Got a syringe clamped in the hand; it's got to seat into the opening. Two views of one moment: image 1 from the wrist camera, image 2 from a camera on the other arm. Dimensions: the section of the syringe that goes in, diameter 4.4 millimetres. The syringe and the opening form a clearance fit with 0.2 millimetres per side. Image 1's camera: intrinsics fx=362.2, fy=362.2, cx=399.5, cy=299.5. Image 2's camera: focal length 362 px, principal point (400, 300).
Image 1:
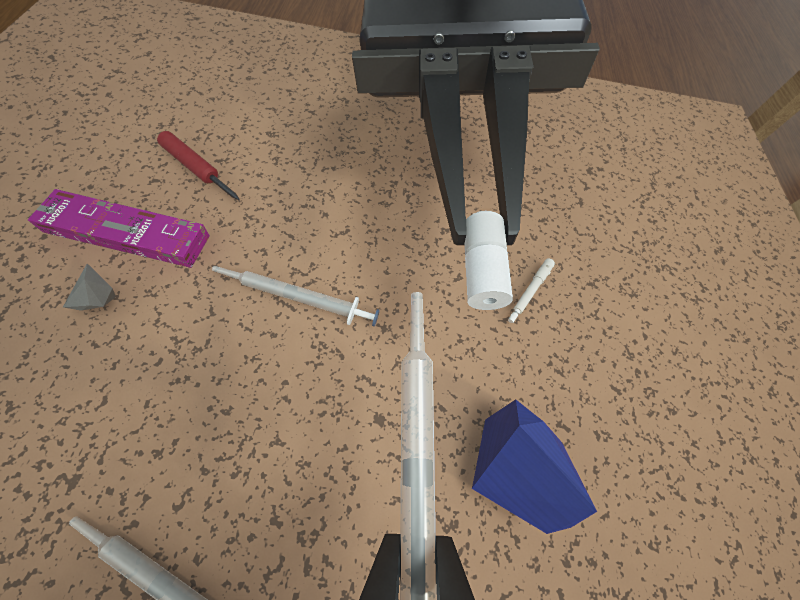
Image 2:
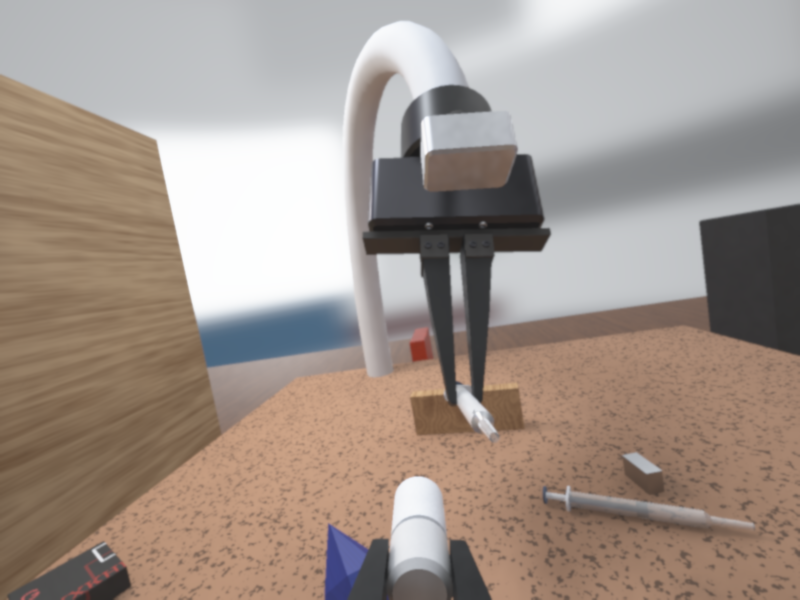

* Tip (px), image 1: (416, 293)
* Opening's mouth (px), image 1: (489, 301)
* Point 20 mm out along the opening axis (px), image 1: (494, 354)
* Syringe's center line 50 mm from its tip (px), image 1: (417, 467)
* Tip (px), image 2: (494, 437)
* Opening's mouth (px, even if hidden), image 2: (418, 499)
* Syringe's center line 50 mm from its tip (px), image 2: (471, 408)
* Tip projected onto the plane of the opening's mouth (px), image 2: (498, 446)
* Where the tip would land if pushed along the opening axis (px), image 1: (417, 275)
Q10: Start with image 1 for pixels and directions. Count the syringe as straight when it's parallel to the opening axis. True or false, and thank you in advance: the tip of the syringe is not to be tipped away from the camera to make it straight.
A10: False
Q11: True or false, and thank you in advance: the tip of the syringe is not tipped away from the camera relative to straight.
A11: True
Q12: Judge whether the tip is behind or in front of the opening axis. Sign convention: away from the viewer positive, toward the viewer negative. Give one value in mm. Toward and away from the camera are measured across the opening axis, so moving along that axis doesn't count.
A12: -21.4
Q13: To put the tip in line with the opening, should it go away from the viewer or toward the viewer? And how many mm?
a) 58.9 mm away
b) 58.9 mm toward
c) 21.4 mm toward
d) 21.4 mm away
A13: d
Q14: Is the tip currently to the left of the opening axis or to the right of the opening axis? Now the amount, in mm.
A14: Left, 24.2 mm
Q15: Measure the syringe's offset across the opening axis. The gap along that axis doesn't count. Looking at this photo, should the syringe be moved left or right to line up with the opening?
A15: It should be moved right.
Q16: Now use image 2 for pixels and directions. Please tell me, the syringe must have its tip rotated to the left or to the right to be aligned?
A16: To the left.
